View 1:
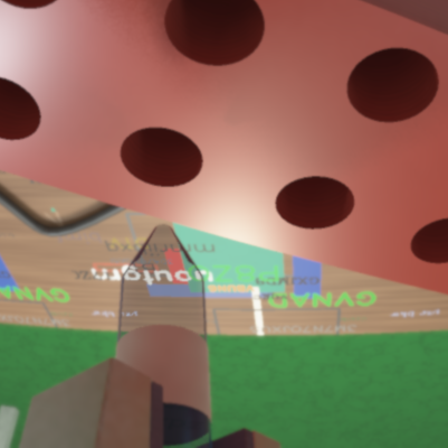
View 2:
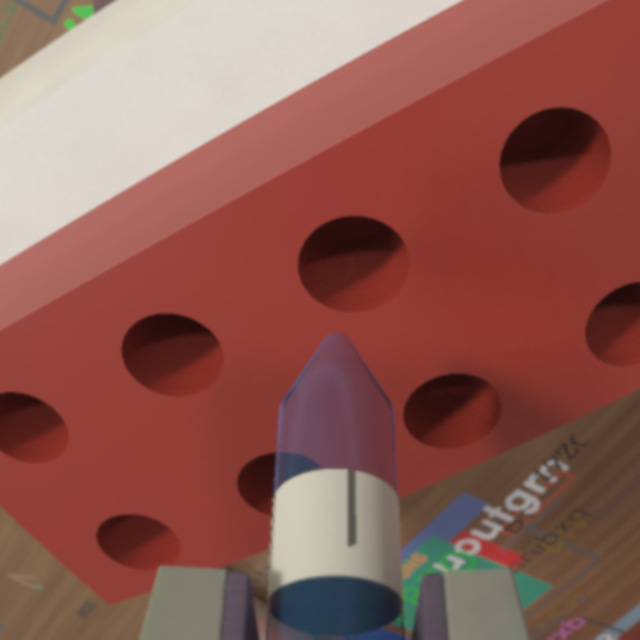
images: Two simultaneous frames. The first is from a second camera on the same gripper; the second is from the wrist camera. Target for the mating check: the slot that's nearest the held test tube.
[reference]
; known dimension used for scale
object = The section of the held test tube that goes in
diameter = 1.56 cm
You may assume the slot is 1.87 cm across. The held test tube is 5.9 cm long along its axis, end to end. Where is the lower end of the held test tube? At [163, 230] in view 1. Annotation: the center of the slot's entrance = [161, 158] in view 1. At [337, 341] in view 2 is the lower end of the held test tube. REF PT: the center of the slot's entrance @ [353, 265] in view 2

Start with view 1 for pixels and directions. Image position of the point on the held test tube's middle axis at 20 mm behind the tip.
[162, 309]

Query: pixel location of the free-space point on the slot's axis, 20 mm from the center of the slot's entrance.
[146, 228]

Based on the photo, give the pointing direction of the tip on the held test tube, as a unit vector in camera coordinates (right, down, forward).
[-0.01, -0.59, 0.81]

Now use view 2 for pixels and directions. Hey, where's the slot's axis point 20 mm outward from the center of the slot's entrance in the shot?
[357, 334]

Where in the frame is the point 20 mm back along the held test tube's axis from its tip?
[336, 448]

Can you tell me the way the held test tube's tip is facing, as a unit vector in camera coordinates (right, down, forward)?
[-0.01, -0.59, 0.81]

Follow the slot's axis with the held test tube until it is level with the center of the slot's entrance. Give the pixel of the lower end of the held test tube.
[335, 274]

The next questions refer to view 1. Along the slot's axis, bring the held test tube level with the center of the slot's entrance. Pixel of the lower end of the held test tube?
[175, 163]

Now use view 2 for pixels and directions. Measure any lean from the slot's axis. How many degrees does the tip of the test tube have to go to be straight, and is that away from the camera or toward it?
10°, away from the camera

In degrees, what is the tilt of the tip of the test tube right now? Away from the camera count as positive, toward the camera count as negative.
-10°

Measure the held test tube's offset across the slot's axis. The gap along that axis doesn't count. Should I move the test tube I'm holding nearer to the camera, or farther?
I should move it nearer.

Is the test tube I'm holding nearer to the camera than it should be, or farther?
It's farther than it should be.

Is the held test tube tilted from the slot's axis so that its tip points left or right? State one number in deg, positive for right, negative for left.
1

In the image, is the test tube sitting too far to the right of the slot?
No

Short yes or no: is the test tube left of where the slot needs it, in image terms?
Yes
